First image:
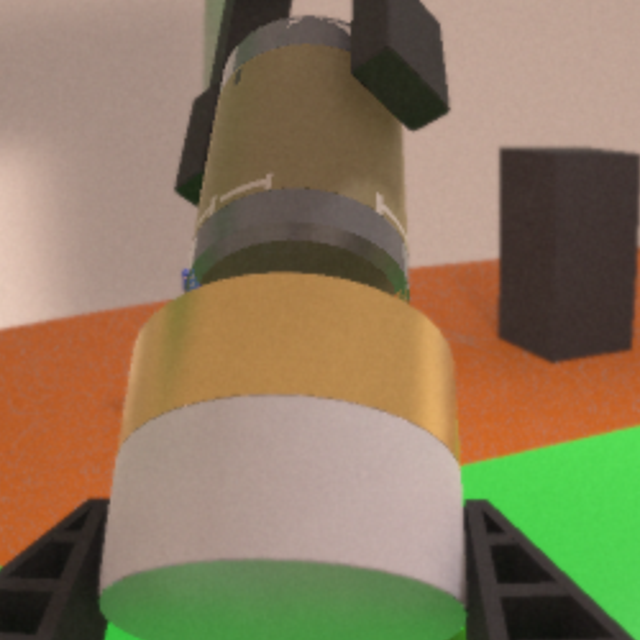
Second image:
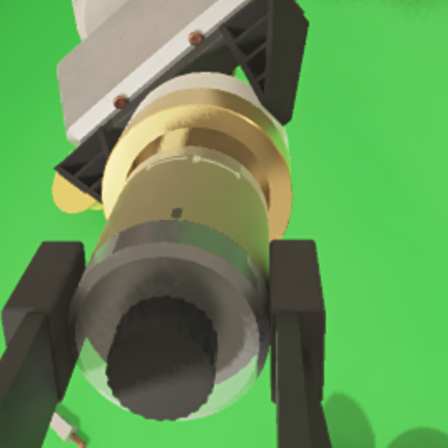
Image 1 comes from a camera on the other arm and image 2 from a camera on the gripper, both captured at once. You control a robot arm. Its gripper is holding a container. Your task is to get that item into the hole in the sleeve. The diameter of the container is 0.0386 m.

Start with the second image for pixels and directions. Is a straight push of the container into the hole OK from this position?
Yes. It's lined up and straight, so push it straight in.
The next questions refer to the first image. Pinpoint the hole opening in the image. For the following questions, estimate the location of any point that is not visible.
(292, 374)
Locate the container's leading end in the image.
(296, 307)
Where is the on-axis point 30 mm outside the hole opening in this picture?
(300, 236)
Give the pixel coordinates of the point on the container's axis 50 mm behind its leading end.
(308, 120)
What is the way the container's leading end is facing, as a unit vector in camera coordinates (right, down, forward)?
[0.01, 0.89, -0.45]
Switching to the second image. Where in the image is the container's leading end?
(192, 217)
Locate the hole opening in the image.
(196, 198)
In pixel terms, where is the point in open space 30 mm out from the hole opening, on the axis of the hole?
(187, 242)
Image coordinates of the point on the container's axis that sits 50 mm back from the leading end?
(173, 308)
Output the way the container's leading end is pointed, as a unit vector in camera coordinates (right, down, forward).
[0.00, -0.41, 0.91]
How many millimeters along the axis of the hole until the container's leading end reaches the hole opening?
14 mm
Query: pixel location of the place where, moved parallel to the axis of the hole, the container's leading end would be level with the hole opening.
(196, 198)
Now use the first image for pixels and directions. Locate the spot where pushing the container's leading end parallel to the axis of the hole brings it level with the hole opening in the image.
(292, 374)
